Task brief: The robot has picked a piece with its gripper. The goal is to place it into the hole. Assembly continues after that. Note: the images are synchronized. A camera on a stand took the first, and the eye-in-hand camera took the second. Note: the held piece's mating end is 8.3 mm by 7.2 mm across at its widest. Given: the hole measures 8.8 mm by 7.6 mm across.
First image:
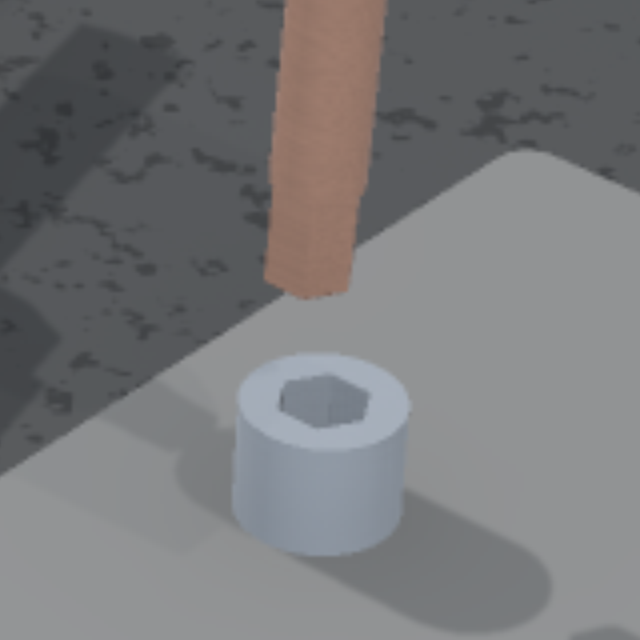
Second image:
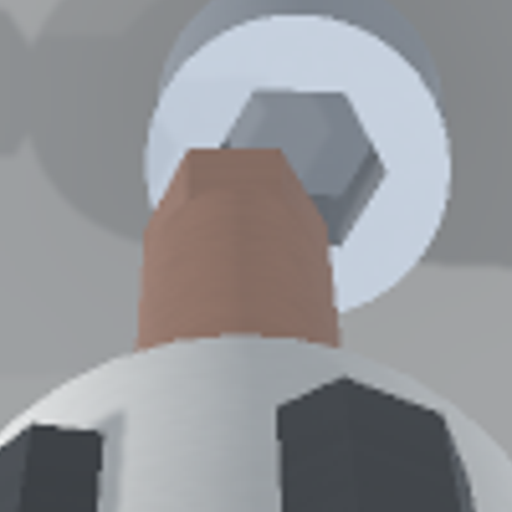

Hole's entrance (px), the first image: (324, 401)
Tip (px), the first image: (308, 277)
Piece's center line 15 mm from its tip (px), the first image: (323, 129)
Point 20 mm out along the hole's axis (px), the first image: (337, 204)
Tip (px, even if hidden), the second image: (236, 224)
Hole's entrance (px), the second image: (298, 169)
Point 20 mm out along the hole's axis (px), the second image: (291, 280)
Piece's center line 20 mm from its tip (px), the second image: (239, 351)
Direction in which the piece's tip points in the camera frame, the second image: [-0.06, -0.45, 0.89]
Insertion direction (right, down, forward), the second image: [-0.03, -0.45, 0.89]
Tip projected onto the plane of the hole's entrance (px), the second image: (243, 164)
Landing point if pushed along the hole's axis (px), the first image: (300, 388)

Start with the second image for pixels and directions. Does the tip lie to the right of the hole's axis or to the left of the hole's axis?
Left

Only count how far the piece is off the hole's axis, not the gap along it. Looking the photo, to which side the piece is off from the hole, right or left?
Left

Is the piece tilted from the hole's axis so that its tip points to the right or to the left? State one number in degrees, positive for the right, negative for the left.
-2
